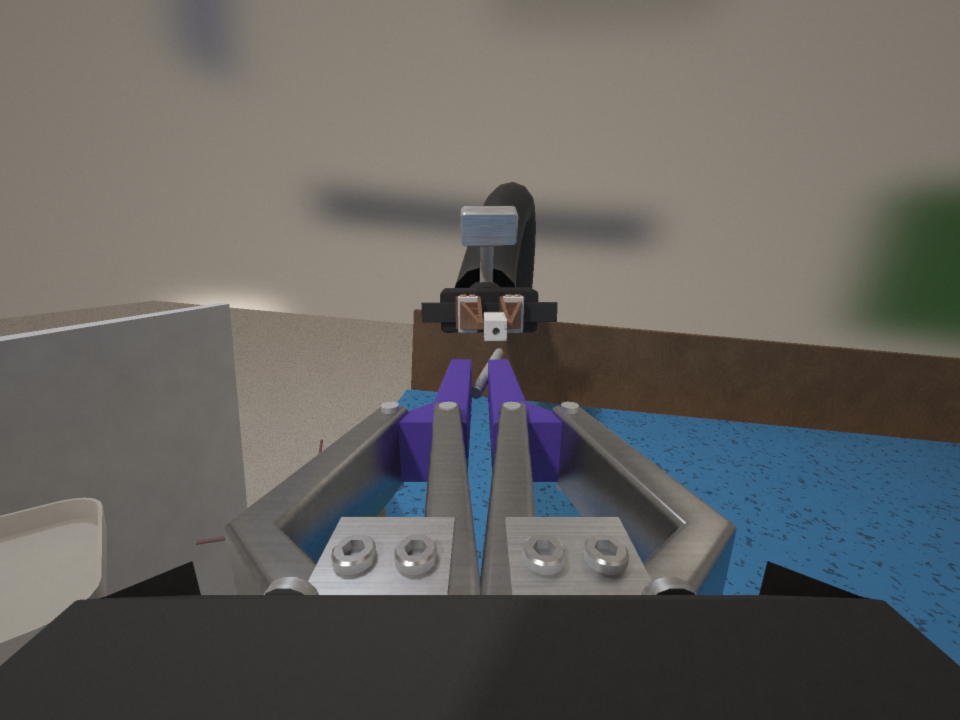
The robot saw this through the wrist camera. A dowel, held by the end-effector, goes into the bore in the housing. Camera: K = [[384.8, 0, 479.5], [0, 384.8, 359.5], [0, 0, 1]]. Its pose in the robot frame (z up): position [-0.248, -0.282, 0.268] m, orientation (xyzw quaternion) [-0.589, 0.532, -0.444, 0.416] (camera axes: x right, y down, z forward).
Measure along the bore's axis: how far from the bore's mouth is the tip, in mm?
Unclear when looking along the axis: roughly 43 to 70 mm. A look from the side would settle it.
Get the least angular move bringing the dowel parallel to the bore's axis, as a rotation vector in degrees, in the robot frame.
[0, 1, 10]
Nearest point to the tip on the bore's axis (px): [501, 354]
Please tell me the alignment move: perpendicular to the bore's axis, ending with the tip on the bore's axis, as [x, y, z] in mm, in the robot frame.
[0.0, -1.2, -0.7]
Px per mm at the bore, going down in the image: 1.4
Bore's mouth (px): [496, 331]
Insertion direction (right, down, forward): [0.00, -0.25, 0.97]
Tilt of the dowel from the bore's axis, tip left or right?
Right
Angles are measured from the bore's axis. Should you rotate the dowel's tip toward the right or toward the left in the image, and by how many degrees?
Toward the left, 10°
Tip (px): [499, 352]
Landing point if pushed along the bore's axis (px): [494, 330]
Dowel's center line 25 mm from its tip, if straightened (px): [501, 365]
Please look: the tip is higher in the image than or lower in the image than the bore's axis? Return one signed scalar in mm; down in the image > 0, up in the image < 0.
-0.8
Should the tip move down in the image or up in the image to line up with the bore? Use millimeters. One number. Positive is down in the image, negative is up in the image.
0.8
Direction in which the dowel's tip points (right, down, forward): [0.18, -0.25, 0.95]
